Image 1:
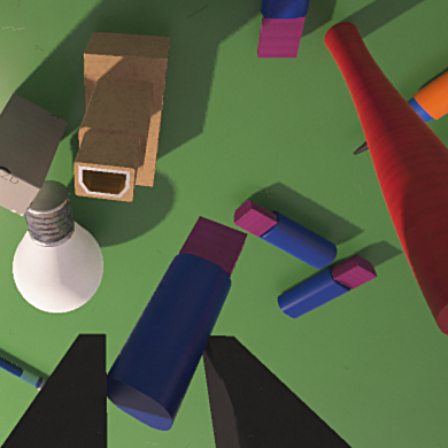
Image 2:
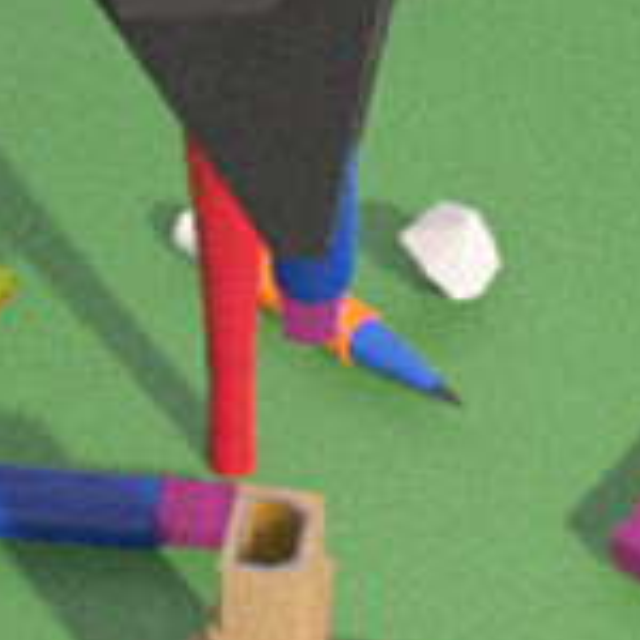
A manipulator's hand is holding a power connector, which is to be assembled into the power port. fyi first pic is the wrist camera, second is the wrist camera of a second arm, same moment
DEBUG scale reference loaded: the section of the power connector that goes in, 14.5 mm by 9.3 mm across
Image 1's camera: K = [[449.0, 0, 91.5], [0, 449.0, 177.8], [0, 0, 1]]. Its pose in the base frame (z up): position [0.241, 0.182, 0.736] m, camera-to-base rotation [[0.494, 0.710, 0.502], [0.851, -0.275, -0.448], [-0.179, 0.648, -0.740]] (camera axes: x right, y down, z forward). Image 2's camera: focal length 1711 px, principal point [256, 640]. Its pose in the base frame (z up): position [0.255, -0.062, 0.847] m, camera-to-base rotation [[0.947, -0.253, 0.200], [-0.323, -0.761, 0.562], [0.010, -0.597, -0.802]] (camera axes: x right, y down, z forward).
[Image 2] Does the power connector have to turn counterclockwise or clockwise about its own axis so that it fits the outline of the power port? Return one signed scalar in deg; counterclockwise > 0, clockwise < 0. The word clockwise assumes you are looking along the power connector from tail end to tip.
0.0

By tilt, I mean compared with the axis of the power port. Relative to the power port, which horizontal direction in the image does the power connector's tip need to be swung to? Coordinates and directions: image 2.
Left

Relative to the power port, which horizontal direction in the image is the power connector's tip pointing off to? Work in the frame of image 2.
Right

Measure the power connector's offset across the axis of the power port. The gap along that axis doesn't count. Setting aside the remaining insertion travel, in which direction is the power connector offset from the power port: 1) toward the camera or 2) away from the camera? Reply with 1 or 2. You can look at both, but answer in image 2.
2

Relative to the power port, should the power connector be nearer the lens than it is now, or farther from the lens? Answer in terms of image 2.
Nearer

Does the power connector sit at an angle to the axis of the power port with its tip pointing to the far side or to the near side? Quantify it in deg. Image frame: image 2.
Far side, 19.9 degrees

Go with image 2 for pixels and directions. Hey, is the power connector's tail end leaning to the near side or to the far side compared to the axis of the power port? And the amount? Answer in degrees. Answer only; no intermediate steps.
Near side, 19.9 degrees
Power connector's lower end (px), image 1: [220, 234]
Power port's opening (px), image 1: [103, 182]
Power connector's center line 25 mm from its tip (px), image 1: [190, 295]
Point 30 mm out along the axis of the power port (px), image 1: [87, 249]
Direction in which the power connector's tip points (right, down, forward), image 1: [0.51, -0.56, 0.65]
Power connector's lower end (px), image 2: [317, 308]
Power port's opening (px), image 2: [272, 533]
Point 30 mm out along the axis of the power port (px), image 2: [276, 410]
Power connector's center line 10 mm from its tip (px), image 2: [315, 280]
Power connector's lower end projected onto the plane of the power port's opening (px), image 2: [313, 377]
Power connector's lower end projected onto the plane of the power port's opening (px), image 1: [219, 196]

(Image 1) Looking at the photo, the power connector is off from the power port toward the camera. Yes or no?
No

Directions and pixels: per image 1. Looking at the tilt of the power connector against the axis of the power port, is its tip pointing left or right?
Right
